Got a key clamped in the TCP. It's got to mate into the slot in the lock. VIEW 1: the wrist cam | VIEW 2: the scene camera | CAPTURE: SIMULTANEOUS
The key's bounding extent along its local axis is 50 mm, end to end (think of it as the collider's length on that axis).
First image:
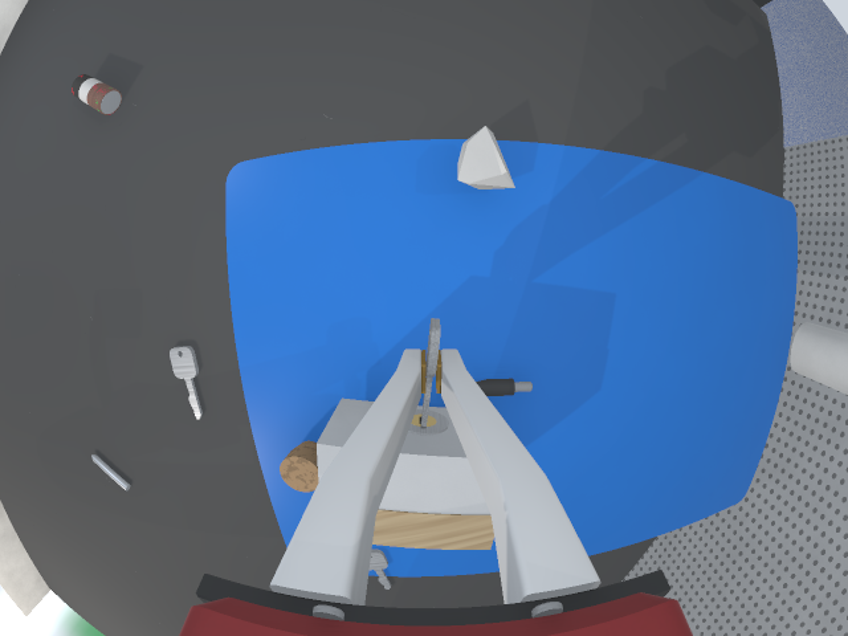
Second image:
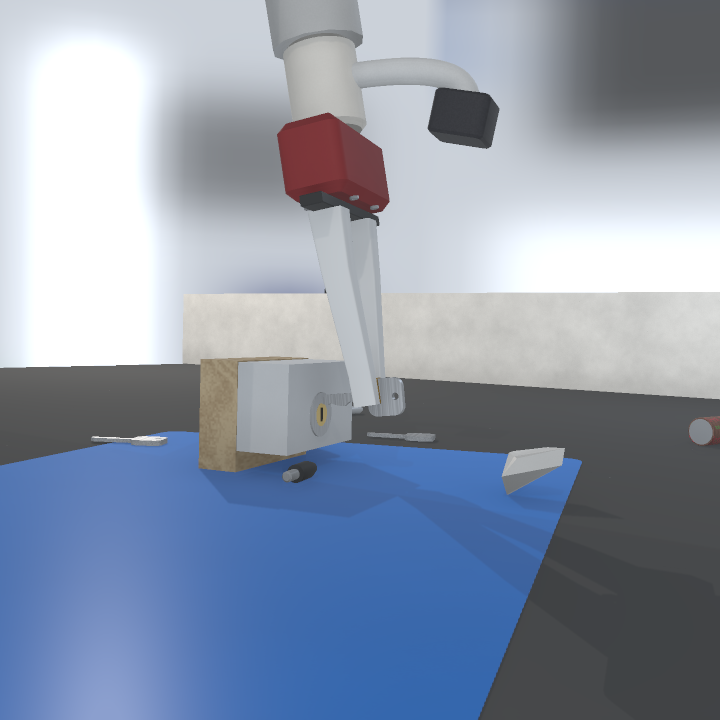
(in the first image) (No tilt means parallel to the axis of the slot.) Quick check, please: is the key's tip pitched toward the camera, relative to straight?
No
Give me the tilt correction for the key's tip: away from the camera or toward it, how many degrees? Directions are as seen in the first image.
Toward the camera, 7°
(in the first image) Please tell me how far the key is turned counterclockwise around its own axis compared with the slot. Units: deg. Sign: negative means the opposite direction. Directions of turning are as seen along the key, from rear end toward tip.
0
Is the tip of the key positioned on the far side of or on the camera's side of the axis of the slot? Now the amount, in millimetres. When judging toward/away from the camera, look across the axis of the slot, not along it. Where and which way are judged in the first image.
Camera's side, 7 mm
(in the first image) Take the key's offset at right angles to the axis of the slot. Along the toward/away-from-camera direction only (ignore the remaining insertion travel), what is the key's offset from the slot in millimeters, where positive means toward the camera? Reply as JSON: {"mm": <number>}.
{"mm": 7}
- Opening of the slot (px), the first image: [422, 420]
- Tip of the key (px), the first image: [423, 427]
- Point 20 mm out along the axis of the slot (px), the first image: [426, 381]
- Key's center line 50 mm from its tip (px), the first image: [435, 322]
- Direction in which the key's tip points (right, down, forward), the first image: [-0.10, 0.95, 0.31]
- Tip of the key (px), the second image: [322, 401]
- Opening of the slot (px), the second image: [321, 414]
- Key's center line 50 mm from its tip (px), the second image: [403, 395]
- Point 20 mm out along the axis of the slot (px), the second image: [353, 416]
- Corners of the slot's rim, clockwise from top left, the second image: [320, 407], [323, 407], [322, 421], [320, 421]
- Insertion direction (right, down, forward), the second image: [-0.91, -0.04, 0.41]
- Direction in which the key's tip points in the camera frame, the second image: [-0.90, 0.08, 0.43]
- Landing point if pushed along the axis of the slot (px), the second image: [321, 401]
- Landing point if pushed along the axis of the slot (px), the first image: [423, 427]
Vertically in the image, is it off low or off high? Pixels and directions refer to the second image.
High
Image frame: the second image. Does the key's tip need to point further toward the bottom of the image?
No
